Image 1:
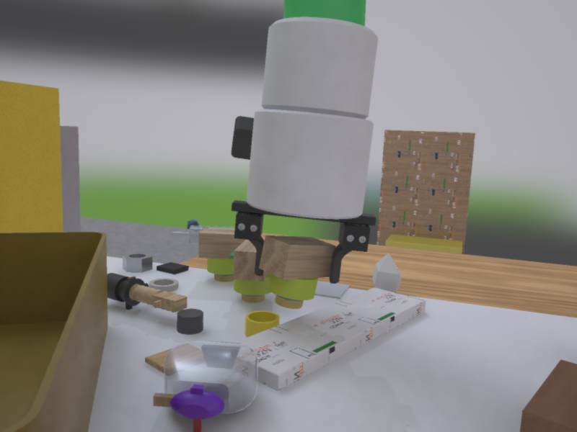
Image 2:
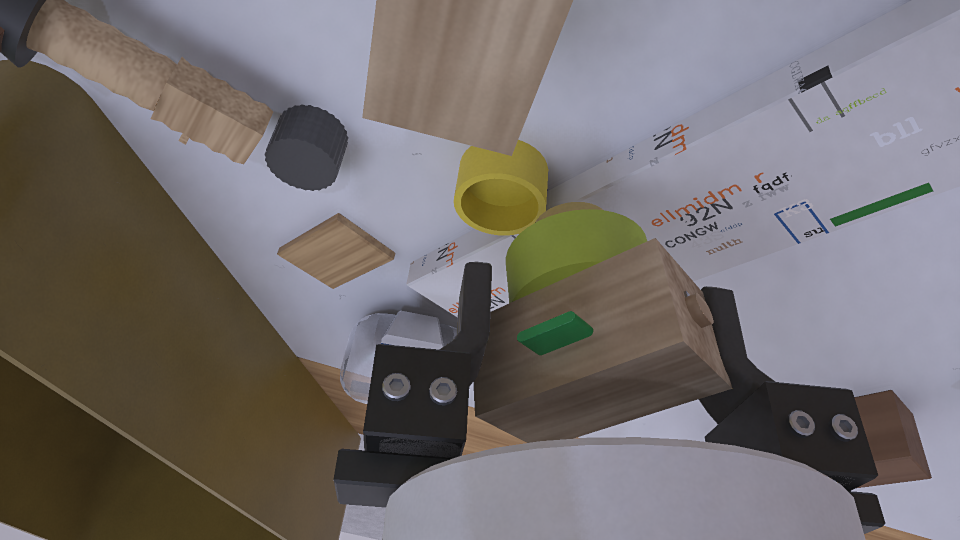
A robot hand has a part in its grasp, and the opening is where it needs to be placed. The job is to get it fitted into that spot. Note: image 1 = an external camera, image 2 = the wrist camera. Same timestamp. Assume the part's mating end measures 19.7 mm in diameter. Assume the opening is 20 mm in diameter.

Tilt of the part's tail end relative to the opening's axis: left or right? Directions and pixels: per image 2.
Right
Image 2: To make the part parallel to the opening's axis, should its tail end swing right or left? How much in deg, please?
Left, 9.0°
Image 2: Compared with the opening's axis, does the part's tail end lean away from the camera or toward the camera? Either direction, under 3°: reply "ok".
ok
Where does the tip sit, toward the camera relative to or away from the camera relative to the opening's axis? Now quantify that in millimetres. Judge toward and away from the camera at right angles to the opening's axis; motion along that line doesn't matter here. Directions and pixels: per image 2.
Toward, 2.9 mm
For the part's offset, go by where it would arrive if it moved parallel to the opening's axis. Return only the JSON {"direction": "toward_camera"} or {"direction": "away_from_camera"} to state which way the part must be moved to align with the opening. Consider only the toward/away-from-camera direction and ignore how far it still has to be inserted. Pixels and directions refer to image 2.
{"direction": "away_from_camera"}
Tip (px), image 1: [288, 304]
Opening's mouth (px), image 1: [262, 316]
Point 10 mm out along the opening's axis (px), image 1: [263, 302]
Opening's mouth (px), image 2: [499, 206]
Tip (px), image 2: [571, 228]
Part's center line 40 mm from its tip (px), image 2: [596, 375]
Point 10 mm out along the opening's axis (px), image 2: [495, 236]
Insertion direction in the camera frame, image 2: [0.11, -0.81, 0.58]
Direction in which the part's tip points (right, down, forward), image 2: [-0.05, -0.81, 0.59]
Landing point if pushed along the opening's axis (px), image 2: [571, 203]
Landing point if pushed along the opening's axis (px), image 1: [288, 315]
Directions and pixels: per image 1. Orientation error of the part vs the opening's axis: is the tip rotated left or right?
Left
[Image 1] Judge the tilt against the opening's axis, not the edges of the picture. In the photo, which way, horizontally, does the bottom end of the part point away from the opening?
Left
